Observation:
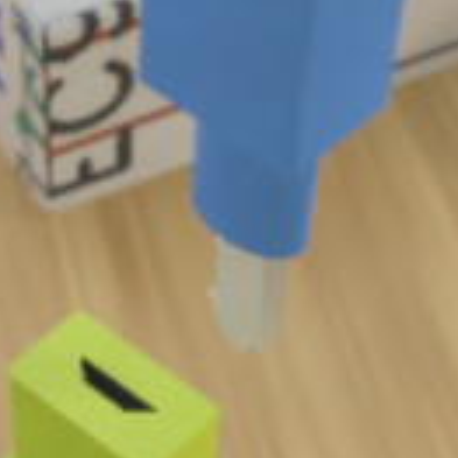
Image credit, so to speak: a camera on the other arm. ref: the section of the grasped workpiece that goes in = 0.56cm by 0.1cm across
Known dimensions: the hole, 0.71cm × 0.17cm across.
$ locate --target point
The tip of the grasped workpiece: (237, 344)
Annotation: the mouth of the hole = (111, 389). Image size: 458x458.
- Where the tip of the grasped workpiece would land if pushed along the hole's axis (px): (234, 378)
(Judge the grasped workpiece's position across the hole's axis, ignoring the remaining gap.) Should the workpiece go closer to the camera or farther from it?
Closer
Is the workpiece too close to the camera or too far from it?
Too far
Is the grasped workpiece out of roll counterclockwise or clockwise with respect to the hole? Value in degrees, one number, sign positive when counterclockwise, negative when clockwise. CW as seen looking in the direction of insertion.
-2
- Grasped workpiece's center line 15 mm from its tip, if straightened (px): (252, 179)
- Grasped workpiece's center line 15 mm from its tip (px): (251, 188)
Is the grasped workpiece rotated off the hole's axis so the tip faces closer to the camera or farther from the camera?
Farther
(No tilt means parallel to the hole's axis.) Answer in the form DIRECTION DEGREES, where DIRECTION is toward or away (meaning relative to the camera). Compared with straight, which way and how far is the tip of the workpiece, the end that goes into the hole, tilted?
away 3
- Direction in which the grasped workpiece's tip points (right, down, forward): [0.12, 0.60, 0.79]
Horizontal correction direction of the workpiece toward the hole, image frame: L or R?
L
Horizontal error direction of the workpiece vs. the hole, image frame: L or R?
R
